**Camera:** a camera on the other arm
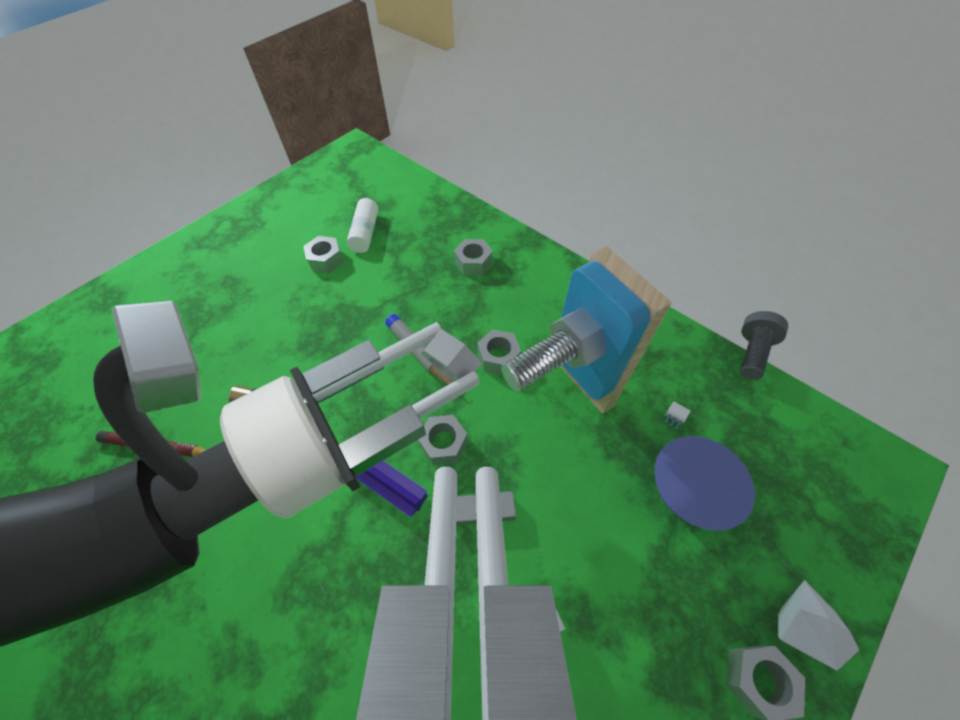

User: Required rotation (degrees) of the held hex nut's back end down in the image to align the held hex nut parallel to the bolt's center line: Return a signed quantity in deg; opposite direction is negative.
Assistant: -22

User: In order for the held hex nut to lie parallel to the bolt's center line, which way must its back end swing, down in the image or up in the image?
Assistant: up

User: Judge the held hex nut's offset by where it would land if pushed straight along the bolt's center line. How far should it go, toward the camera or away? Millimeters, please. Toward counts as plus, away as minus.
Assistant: +16.3 mm

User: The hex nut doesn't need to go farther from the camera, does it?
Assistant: No, it doesn't.

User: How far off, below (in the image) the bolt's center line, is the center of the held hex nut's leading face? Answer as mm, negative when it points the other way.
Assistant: -38.4

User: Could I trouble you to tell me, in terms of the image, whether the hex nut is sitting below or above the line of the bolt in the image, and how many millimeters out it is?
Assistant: Above, 38.4 mm
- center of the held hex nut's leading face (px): (458, 347)
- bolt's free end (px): (509, 378)
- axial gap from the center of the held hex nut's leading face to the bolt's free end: 17.9 mm
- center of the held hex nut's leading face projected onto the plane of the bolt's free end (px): (478, 337)
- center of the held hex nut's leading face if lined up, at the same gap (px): (489, 390)
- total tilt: 22°
